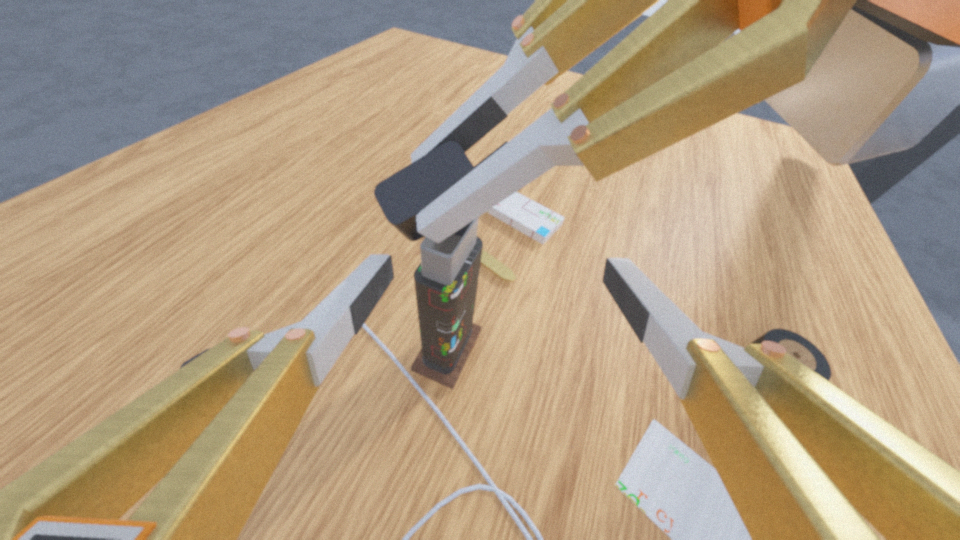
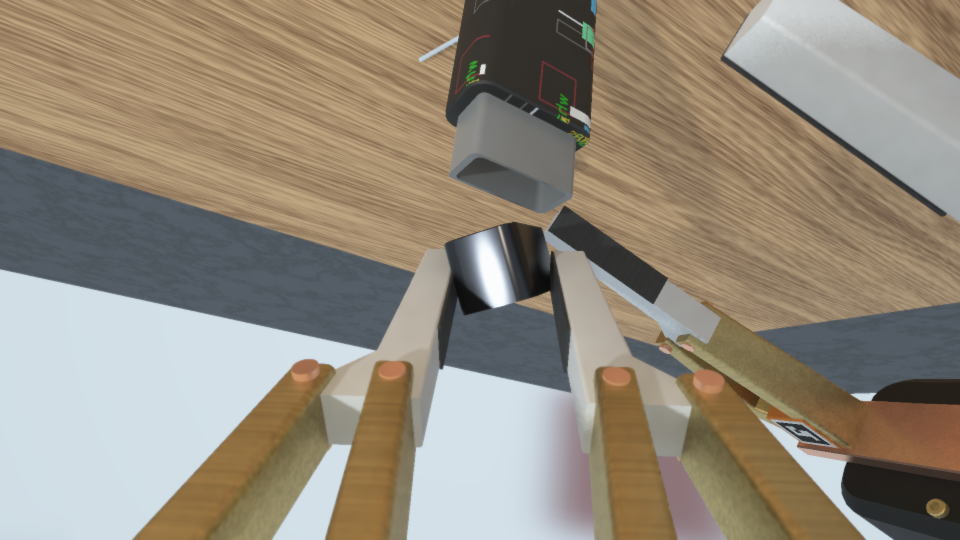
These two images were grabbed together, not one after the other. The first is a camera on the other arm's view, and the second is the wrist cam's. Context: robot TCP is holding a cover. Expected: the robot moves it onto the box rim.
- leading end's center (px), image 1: (437, 204)
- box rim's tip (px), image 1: (450, 229)
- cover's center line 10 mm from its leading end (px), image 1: (430, 193)
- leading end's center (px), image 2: (496, 235)
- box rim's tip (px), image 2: (511, 186)
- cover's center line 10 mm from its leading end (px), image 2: (506, 268)
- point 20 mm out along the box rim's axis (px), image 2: (504, 250)
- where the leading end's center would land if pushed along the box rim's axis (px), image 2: (501, 195)
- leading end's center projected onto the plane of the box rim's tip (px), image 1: (438, 226)

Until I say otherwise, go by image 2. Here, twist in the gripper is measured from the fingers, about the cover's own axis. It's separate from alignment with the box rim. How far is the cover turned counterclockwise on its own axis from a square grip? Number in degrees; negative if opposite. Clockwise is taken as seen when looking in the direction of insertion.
17

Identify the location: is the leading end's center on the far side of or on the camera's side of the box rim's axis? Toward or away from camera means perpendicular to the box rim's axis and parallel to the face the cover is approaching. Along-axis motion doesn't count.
far side

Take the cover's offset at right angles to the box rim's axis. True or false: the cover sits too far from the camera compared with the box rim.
True

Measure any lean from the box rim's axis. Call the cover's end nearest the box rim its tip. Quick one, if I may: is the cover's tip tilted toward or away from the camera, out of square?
Toward

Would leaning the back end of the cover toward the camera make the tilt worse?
No

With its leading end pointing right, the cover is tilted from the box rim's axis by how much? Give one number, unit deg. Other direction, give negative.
-22

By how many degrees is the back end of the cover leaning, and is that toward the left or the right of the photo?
22°, toward the right.

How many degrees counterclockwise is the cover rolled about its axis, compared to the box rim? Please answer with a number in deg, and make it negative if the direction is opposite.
-39
